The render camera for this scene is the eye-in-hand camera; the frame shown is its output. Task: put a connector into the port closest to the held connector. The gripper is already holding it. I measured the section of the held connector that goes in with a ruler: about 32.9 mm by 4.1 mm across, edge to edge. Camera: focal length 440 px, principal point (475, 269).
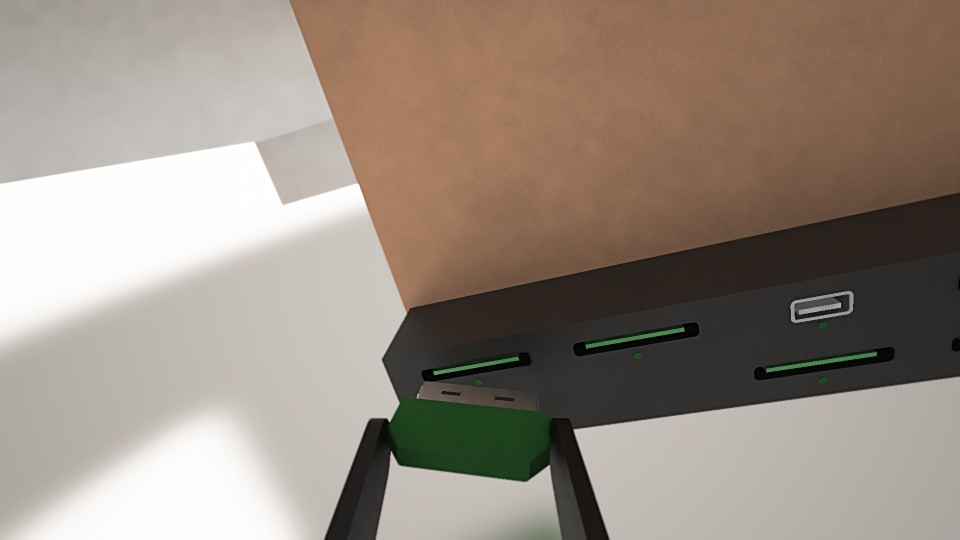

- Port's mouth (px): (474, 367)
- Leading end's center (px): (479, 392)
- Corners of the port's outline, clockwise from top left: (420, 370), (528, 351), (532, 364), (424, 382)
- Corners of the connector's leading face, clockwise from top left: (422, 380), (539, 392), (538, 404), (423, 392)
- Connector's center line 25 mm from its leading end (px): (464, 454)
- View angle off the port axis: 35°
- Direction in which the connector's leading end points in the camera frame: [0.15, -0.31, 0.94]
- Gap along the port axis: 7.7 mm
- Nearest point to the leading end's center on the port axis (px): (471, 383)
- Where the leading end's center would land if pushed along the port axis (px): (482, 376)
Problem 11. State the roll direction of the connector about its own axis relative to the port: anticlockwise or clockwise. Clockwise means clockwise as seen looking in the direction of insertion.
Clockwise
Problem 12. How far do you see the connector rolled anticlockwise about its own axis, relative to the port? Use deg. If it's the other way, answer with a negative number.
-16
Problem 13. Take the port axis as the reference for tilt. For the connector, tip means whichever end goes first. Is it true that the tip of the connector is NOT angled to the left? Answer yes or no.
yes
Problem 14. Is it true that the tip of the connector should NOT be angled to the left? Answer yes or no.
no
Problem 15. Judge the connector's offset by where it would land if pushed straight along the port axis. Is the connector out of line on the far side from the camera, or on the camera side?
On the far side from the camera, 2.4 mm.
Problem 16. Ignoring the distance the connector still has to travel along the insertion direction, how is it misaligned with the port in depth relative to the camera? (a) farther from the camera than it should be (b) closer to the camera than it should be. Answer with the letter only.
a
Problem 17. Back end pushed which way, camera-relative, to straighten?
Away from the camera.
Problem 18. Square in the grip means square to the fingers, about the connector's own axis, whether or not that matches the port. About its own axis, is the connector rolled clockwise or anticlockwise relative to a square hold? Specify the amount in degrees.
Clockwise, 1°
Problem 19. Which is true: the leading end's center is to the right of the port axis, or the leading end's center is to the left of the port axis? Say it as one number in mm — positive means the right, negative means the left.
2.7
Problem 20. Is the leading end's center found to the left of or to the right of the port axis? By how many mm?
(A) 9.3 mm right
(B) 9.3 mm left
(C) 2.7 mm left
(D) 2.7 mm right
D
